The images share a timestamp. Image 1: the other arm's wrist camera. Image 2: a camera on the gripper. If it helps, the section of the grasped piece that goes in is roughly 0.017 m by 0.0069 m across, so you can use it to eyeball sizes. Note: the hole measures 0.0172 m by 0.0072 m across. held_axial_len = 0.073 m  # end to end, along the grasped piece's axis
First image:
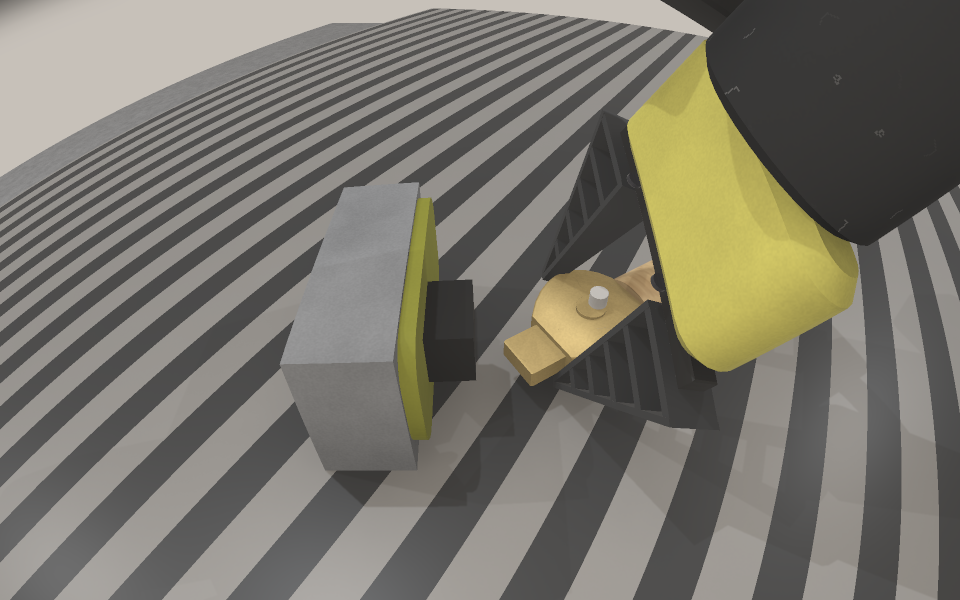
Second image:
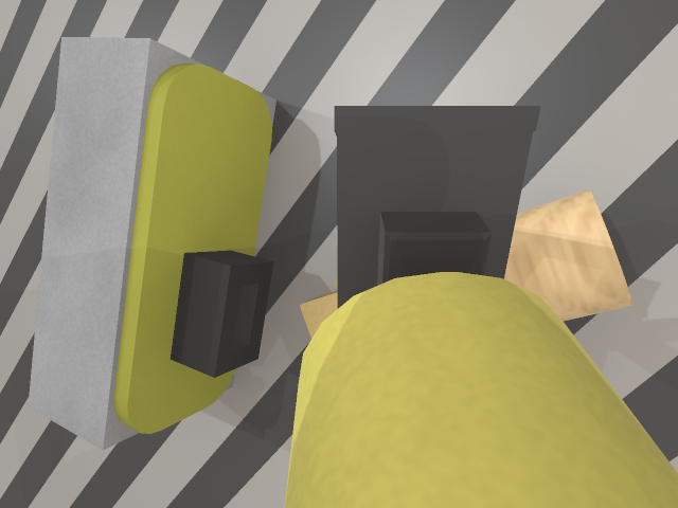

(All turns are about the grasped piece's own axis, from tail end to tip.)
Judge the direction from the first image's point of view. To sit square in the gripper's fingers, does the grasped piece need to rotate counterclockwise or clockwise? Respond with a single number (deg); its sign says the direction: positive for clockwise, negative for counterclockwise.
19
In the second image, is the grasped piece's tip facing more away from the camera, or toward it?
Away
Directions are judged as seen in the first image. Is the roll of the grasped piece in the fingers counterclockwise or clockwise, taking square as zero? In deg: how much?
Counterclockwise, 19°
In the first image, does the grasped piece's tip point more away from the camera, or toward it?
Toward
